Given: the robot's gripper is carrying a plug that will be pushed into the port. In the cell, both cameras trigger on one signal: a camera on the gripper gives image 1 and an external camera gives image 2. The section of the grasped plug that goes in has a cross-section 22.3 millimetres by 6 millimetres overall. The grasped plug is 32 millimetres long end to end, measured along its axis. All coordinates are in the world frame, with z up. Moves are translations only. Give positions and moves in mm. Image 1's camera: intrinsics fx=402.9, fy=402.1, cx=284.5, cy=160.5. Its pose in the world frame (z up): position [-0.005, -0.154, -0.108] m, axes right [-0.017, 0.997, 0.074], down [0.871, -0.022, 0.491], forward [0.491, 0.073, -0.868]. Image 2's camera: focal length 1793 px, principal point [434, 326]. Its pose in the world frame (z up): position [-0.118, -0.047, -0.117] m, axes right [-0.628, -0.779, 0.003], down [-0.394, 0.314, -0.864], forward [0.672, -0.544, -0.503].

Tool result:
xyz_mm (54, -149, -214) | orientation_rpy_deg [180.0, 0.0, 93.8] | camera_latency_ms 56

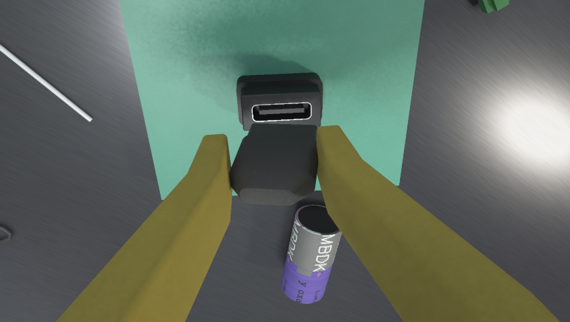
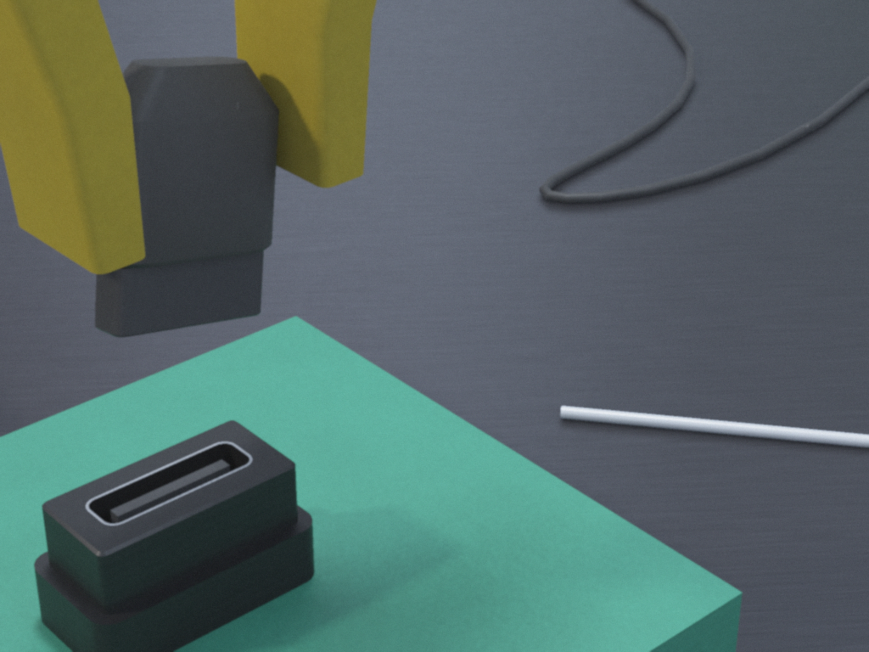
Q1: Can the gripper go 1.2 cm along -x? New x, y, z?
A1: (42, -149, -214)
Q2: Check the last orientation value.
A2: [180.0, 0.0, 93.8]
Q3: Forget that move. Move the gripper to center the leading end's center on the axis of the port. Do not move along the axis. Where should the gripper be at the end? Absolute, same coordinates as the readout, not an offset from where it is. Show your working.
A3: Now at (54, -149, -214)
Move by (4, 1, 0)
x: 54 + 4 = 58
y: -149 + 1 = -148
z: -214 + 0 = -214
=> (58, -148, -214)
